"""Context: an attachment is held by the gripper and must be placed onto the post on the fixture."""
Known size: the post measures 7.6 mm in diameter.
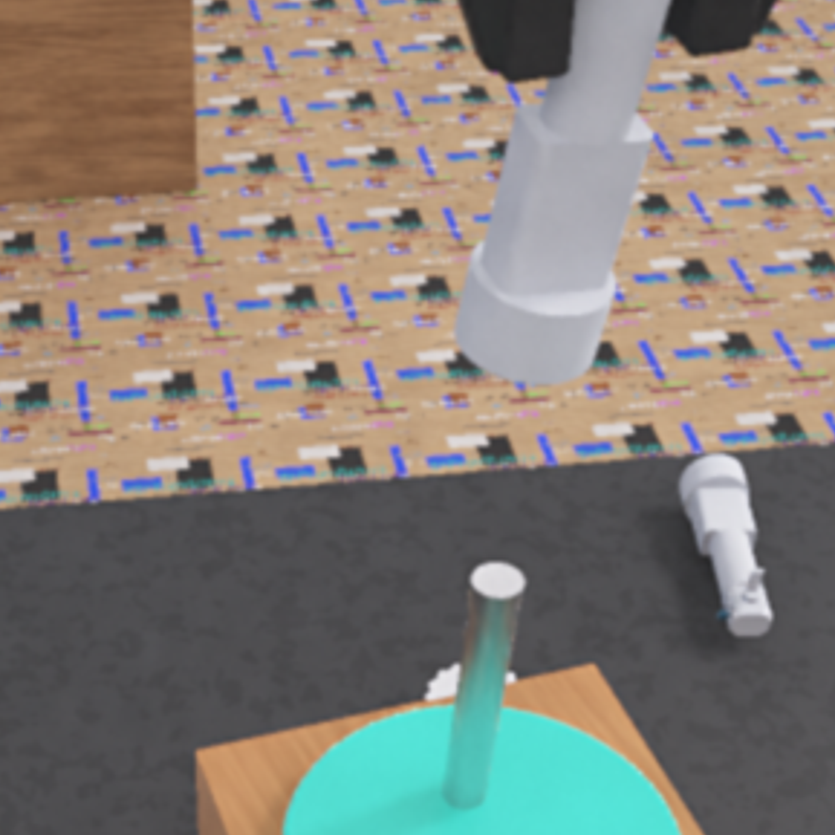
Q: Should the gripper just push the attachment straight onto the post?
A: Not yet. Tilt the attachment's upper end 6 degrees left, pivoting on its leading end. Move the attachment 1.6 mm right and 1.4 mm closer to the camera. Then slide it straight on.
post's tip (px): [498, 580]
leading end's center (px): [523, 343]
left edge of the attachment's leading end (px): [454, 328]
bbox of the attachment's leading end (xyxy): [453, 301, 593, 386]
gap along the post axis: 37.7 mm
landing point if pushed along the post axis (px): [488, 572]
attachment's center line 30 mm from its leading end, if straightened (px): [560, 106]
